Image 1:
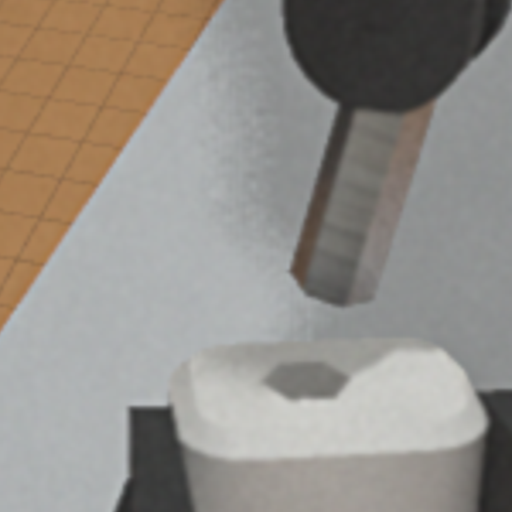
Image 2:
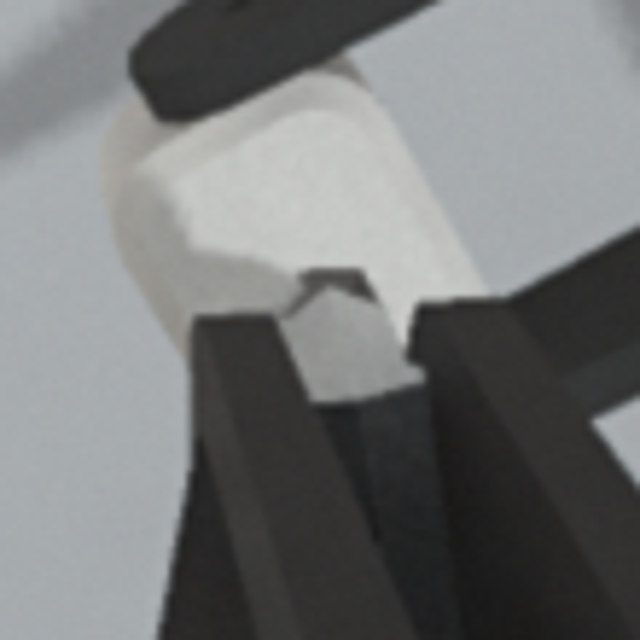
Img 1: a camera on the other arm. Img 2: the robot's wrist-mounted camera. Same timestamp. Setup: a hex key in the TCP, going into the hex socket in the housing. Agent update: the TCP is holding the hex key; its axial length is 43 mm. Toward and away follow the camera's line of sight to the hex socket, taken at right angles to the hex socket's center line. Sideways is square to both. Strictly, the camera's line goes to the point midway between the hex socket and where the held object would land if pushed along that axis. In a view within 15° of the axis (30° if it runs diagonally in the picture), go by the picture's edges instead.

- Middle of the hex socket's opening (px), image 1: [306, 380]
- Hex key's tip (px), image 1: [329, 290]
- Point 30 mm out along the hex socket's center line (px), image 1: [315, 88]
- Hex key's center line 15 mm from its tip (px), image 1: [373, 146]
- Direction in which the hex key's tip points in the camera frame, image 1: [-0.23, 0.91, 0.34]
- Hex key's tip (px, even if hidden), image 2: [337, 347]
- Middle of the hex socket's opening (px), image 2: [328, 319]
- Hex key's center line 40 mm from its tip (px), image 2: [367, 468]
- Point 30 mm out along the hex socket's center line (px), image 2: [405, 492]
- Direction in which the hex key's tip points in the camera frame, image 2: [0.11, 0.01, 0.99]
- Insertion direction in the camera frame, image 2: [-0.02, -0.20, 0.98]
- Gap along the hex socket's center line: 0.010 m
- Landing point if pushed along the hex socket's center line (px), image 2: [315, 298]
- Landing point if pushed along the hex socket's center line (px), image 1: [326, 379]
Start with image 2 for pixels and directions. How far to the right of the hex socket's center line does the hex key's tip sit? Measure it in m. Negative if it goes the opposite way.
0.000
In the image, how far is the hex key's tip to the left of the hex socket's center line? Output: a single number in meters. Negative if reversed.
0.000
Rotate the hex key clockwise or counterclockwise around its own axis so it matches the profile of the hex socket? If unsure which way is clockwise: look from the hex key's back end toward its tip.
Counterclockwise
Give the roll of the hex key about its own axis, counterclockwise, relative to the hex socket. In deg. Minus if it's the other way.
-21
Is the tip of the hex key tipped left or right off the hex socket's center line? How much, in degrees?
Right, 2 degrees
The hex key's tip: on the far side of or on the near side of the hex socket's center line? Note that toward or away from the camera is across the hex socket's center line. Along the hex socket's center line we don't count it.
Near side
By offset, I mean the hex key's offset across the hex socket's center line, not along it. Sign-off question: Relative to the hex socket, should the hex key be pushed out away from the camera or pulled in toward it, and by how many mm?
Out away from the camera, 2 mm
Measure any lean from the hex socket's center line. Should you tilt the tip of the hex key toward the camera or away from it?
toward
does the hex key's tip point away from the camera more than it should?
yes
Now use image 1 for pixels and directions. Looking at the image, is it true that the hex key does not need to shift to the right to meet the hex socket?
Yes
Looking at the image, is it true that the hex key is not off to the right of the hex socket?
No
